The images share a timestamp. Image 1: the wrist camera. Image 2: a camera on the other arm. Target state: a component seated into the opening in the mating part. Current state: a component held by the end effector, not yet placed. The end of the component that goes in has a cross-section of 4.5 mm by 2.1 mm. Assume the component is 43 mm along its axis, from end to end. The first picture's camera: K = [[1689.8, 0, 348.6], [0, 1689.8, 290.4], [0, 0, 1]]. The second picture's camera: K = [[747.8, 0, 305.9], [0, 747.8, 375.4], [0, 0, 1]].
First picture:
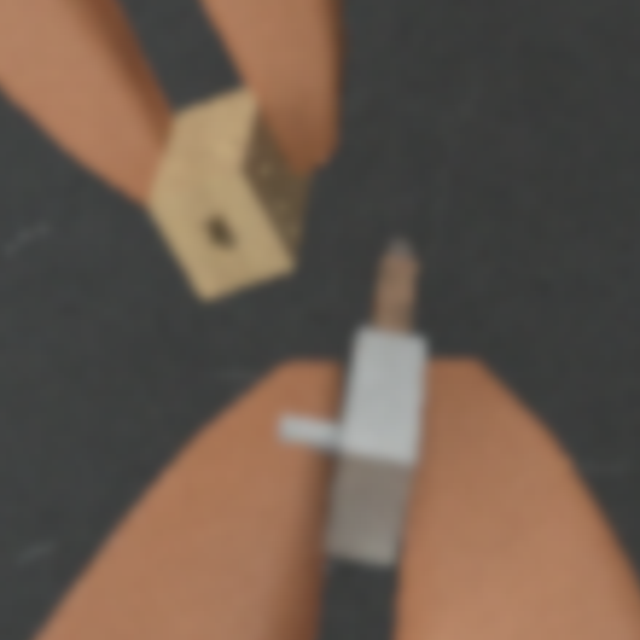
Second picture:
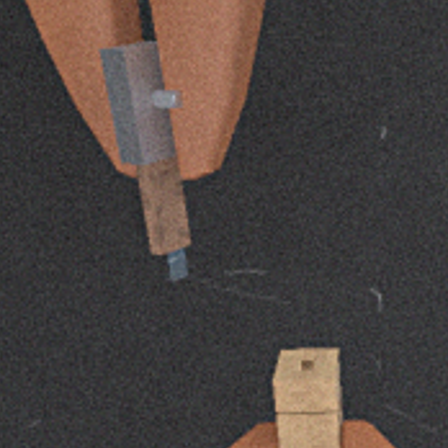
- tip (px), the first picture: (397,258)
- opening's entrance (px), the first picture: (221,236)
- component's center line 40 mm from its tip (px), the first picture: (370,486)
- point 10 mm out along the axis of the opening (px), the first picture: (209,280)
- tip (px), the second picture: (176,278)
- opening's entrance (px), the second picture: (306,364)
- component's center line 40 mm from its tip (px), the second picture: (140,63)
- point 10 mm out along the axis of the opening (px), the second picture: (303,319)
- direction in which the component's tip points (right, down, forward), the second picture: [0.08, 0.88, 0.47]
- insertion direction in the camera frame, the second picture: [0.07, 0.89, 0.44]
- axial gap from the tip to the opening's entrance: 20.0 mm
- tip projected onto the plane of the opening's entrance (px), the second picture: (190,367)
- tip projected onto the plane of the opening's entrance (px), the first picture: (406,168)
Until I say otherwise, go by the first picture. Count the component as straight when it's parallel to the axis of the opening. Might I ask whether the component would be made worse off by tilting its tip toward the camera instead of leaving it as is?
No
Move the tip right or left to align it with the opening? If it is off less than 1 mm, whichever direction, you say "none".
left
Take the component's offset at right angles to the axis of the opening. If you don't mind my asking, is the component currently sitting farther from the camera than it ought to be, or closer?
closer
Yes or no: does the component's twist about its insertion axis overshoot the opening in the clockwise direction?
Yes
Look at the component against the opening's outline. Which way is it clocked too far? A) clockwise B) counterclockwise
A
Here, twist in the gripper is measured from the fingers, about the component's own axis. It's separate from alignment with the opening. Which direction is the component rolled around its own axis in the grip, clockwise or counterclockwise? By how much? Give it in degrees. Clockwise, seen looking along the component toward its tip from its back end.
Hard to tell from this view: probably between 35° clockwise and 3° counterclockwise. I'd look again from closer, or from another side.
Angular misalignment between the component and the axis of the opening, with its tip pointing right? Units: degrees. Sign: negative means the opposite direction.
1
